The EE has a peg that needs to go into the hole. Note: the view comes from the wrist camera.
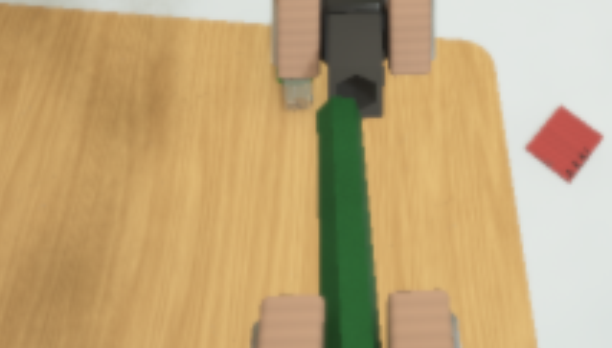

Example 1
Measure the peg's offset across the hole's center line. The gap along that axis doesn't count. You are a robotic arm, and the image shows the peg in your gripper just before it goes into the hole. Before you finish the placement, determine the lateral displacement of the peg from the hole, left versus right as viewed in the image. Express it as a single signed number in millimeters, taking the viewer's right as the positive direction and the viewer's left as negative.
-3.0 mm

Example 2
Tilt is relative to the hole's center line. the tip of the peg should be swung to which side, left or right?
right

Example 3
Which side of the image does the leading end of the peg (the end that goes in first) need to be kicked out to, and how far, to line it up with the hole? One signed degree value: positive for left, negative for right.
-2°

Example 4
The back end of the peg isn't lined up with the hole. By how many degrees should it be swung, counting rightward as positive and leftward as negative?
-2°

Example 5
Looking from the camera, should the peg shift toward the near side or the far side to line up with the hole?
Near side

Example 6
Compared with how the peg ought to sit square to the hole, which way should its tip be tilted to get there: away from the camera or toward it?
Toward it

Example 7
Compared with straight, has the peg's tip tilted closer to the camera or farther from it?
Farther from the camera.

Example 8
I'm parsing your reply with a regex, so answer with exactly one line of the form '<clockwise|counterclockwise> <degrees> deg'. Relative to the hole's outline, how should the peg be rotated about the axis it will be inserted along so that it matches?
clockwise 19 deg
